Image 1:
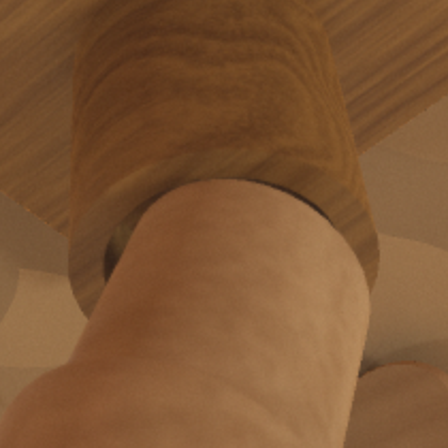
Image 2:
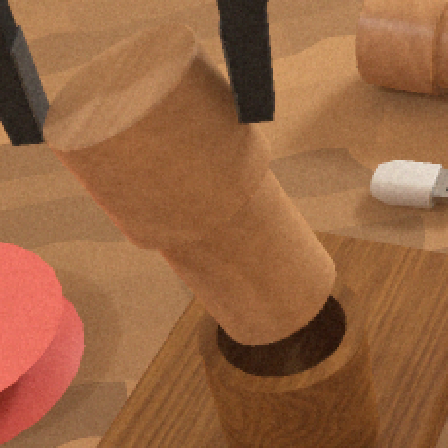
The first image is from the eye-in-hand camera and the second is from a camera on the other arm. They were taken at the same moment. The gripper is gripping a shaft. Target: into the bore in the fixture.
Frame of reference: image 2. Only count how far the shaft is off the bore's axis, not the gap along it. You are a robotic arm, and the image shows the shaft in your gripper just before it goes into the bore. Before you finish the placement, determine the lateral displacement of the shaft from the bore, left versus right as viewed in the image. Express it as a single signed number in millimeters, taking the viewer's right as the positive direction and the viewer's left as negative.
+1.7 mm
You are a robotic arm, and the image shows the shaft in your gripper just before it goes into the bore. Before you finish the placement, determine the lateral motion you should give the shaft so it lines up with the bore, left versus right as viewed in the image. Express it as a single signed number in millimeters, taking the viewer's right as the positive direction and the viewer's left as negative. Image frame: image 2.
-1.7 mm
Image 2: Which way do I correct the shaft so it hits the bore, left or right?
left
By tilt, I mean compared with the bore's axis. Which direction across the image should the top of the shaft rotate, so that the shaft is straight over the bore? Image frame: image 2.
Right
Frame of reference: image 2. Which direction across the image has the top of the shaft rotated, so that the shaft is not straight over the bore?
Left
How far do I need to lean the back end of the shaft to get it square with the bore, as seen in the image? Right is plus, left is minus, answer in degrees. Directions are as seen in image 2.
21°
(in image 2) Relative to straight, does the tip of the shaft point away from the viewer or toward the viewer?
toward
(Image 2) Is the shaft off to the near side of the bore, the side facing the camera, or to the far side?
far
